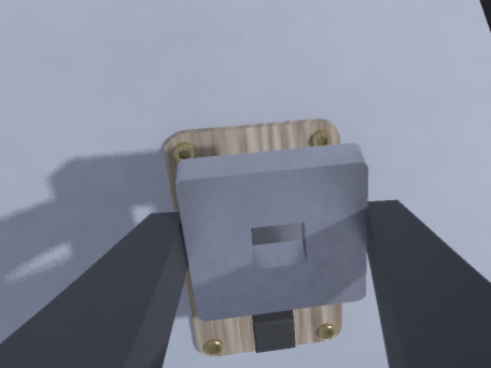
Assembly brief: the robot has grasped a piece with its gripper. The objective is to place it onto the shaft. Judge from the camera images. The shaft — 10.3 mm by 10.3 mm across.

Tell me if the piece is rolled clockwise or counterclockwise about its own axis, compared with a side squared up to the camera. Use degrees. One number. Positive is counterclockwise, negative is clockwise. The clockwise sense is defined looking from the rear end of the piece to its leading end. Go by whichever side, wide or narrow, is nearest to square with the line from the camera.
-3
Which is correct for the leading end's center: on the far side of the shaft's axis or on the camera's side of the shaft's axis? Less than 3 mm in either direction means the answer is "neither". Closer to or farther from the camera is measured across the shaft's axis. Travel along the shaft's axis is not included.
camera's side
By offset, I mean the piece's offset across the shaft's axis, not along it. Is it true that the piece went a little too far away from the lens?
No
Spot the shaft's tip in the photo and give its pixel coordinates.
[274, 337]
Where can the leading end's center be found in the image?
[275, 222]
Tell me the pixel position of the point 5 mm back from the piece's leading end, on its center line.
[278, 237]
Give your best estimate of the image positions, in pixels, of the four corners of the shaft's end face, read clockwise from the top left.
[255, 326], [291, 321], [293, 347], [258, 352]
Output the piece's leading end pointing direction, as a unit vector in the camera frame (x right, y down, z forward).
[-0.18, -0.51, 0.84]
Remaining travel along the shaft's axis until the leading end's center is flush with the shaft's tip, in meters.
0.0048 m
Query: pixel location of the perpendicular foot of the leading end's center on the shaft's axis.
[276, 351]
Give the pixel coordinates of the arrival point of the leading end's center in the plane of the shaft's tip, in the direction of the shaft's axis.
[274, 210]
